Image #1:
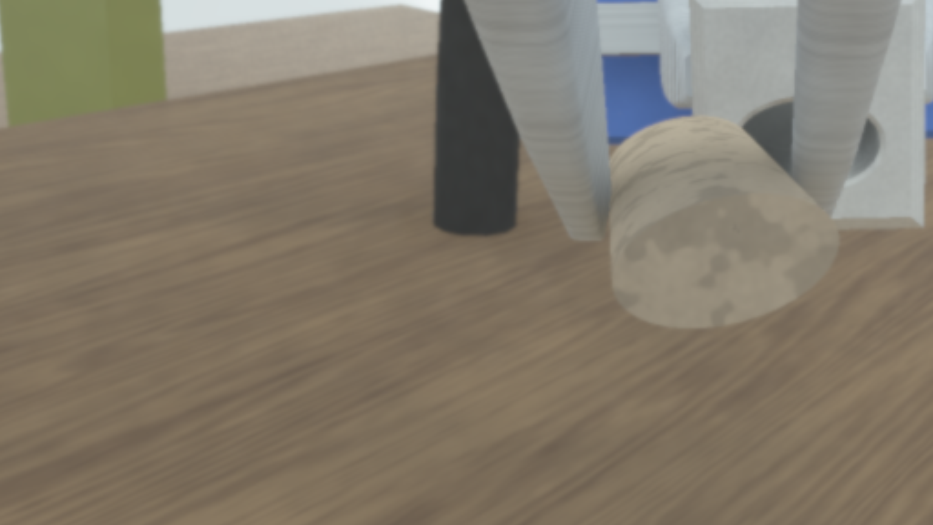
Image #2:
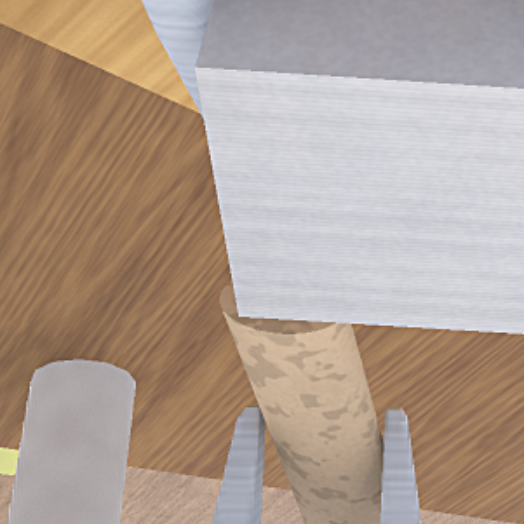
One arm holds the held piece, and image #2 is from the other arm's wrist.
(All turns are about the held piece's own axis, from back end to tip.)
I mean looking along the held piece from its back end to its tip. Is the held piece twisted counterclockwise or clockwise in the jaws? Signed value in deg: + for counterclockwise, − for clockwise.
15
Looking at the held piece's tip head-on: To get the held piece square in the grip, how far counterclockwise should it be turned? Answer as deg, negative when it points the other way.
15
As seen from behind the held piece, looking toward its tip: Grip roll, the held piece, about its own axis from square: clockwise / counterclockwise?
Counterclockwise
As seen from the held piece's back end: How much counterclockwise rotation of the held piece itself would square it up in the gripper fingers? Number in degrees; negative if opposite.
-15
